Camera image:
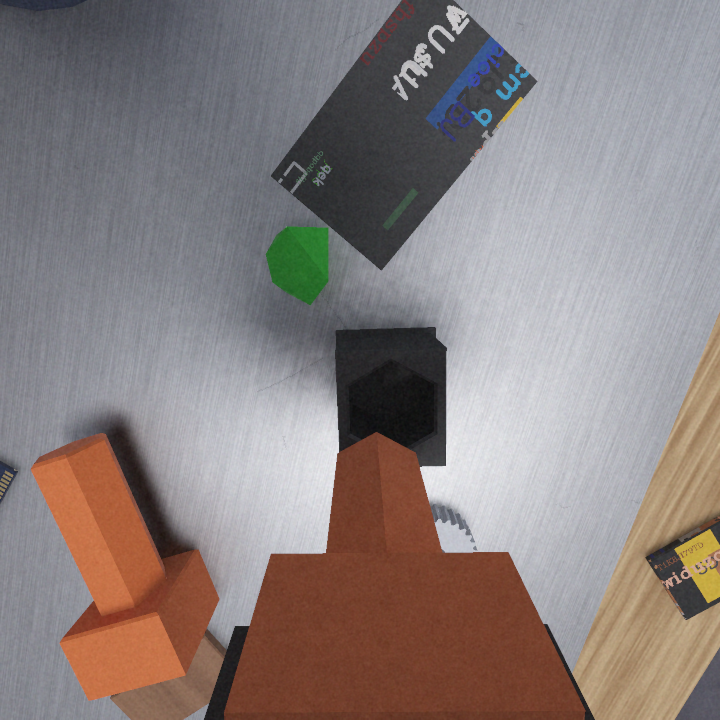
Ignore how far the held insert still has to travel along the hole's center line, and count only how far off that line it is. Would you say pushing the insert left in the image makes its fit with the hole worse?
Yes
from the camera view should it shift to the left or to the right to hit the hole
to the right
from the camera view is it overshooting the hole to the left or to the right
to the left
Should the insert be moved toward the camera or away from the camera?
toward the camera
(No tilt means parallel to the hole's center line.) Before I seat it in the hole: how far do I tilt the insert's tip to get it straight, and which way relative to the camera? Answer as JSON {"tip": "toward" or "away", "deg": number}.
{"tip": "away", "deg": 3}
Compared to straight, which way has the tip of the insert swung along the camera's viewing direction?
Toward the camera
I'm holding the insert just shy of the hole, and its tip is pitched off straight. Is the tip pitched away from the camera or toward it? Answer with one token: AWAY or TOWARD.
TOWARD
